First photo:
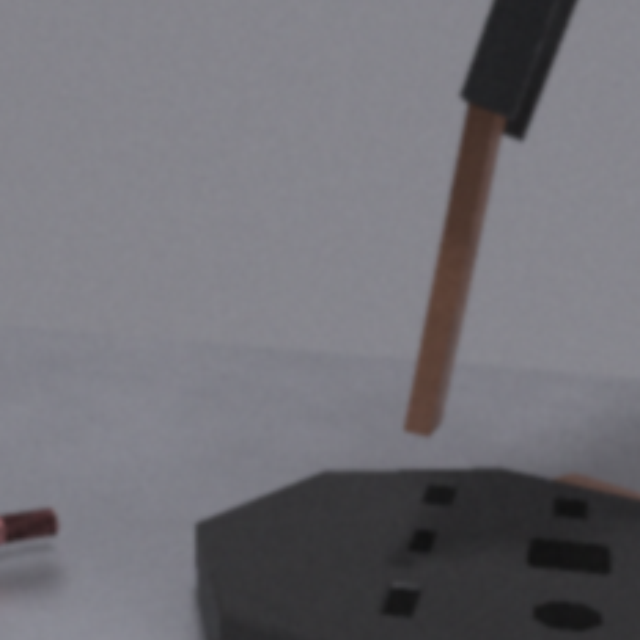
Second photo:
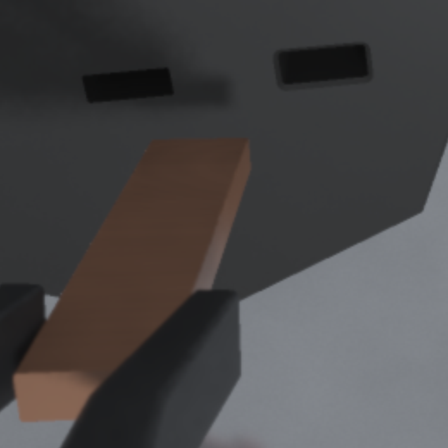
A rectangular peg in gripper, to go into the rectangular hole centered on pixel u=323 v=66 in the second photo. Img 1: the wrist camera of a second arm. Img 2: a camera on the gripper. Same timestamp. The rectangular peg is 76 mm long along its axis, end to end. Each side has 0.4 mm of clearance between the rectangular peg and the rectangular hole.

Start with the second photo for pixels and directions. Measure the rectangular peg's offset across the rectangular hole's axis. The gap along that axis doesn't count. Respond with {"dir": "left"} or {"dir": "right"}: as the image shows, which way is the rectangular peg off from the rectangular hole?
{"dir": "left"}

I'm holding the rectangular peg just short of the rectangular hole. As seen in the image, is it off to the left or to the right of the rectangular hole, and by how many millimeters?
To the left, 19 mm

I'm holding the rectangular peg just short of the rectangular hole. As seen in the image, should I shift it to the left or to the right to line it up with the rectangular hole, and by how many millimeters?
To the right, 19 mm

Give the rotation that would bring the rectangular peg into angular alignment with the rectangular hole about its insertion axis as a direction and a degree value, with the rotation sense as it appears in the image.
anticlockwise 4 deg

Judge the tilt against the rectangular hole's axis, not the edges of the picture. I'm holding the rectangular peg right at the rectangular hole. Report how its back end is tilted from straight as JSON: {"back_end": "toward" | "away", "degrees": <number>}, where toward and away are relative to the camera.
{"back_end": "toward", "degrees": 7}

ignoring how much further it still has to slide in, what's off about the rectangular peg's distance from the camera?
it's too far

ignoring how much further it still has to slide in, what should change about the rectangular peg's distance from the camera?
make it closer

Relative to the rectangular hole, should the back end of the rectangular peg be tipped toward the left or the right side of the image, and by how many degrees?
Toward the right side, 4 degrees

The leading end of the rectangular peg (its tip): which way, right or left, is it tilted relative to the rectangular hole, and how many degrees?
Right, 4°

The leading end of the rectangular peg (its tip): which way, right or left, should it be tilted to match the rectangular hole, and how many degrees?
Left, 4°
